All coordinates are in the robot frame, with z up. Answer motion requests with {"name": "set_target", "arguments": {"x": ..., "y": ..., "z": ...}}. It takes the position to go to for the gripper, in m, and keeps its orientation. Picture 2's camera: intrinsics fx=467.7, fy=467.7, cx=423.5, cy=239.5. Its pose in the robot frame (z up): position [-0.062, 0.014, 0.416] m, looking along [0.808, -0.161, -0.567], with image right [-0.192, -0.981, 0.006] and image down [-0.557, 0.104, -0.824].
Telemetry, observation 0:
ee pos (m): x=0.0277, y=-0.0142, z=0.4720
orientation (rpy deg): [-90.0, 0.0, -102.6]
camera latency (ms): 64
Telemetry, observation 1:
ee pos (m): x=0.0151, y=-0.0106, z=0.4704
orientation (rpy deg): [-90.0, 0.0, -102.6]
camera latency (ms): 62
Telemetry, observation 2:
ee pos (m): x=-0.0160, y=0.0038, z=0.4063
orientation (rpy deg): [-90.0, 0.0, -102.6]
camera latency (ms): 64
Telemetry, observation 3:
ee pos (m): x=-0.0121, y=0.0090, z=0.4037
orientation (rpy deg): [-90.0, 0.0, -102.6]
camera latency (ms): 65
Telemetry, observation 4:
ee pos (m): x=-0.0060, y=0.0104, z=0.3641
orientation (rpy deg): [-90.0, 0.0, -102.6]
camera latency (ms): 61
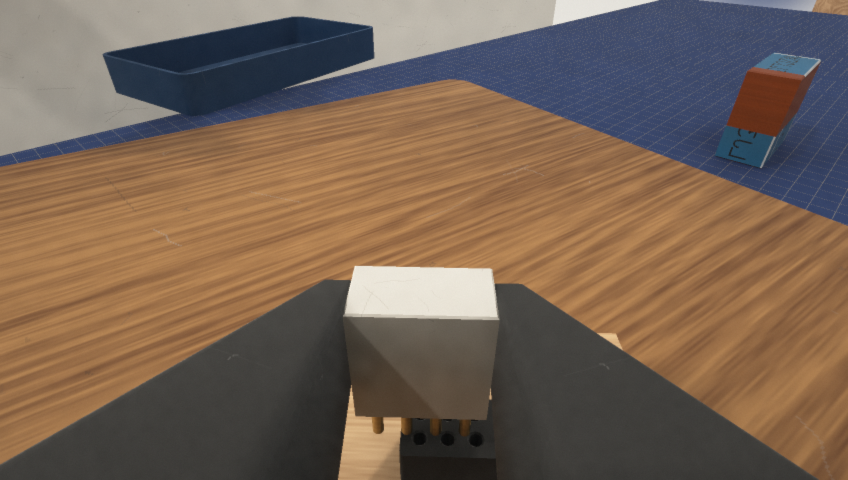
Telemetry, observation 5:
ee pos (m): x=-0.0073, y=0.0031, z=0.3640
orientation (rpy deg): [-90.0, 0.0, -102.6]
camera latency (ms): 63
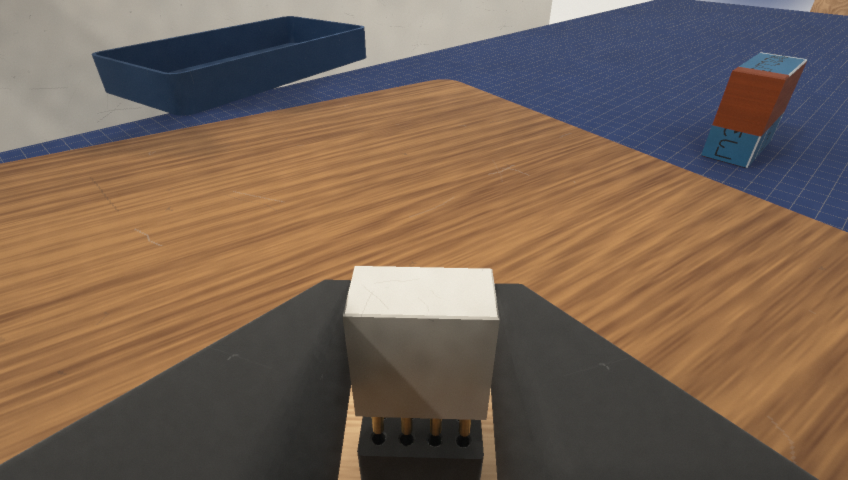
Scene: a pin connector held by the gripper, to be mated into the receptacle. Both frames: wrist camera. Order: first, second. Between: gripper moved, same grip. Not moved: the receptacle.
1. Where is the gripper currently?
x=-0.0073, y=0.0031, z=0.3640
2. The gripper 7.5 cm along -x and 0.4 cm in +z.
{"name": "set_target", "arguments": {"x": -0.0823, "y": 0.0031, "z": 0.3680}}
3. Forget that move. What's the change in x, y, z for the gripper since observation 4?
x=-0.0013, y=-0.0073, z=-0.0001
